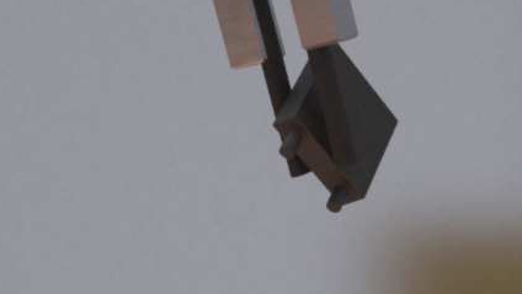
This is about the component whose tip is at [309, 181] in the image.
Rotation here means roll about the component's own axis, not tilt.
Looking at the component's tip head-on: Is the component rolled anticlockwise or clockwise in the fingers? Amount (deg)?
9.4 degrees anticlockwise
